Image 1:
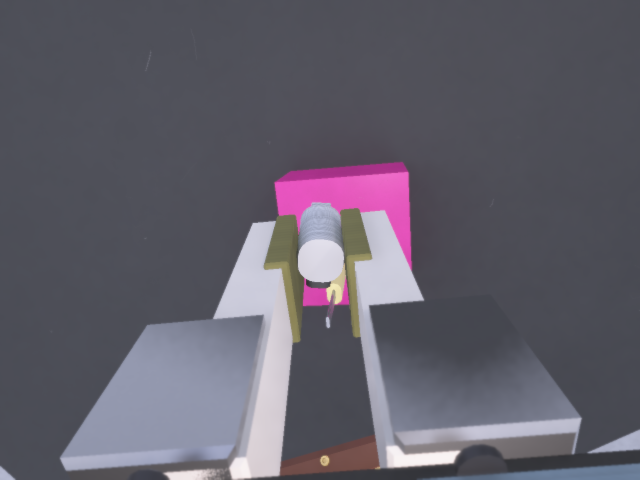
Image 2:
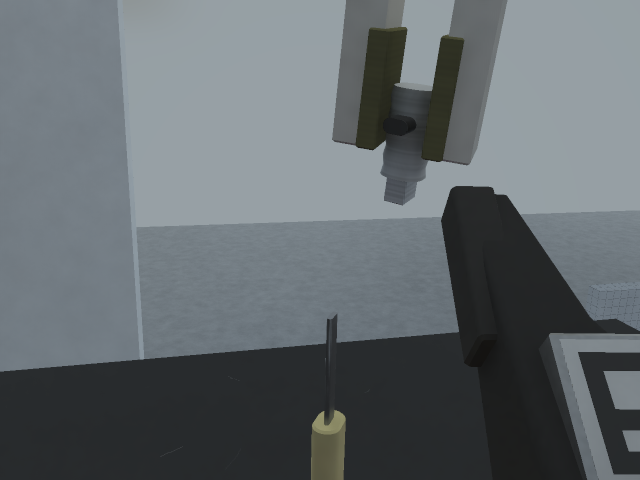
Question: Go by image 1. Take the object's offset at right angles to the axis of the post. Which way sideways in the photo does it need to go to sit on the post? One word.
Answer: right
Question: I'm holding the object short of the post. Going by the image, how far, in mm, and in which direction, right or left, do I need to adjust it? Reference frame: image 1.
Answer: 14.6 mm, right
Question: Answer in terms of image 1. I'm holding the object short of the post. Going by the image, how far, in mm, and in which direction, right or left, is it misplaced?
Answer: 14.6 mm, left
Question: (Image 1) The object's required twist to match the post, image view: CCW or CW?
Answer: CCW
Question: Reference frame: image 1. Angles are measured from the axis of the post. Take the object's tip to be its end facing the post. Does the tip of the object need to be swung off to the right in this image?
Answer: Yes.
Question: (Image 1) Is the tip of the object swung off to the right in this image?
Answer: No.
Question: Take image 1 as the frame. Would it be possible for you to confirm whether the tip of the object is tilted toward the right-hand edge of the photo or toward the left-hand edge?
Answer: It is tilted toward the left-hand edge.
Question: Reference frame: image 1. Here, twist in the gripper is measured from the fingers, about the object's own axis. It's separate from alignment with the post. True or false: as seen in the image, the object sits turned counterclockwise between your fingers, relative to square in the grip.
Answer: False
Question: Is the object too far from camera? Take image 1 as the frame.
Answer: No
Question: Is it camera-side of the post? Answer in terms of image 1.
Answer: Yes.
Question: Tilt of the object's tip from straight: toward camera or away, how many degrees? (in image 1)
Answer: Toward, 4°
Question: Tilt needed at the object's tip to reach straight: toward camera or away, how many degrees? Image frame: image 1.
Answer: Away, 4°
